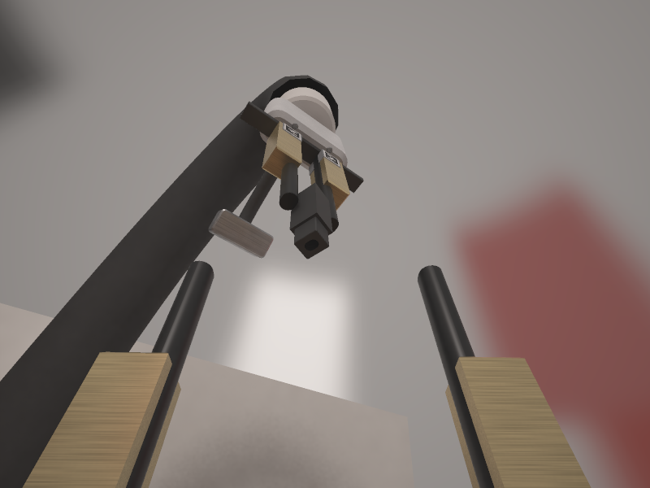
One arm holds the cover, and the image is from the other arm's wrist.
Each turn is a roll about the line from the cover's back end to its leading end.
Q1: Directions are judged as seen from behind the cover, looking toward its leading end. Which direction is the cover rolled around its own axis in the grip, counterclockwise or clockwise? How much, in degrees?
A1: 20.3 deg counterclockwise

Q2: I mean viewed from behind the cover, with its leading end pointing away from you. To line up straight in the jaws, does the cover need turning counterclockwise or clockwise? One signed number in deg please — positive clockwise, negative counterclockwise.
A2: +20.3

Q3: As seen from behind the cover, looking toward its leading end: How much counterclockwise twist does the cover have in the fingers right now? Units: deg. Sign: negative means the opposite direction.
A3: +20.3
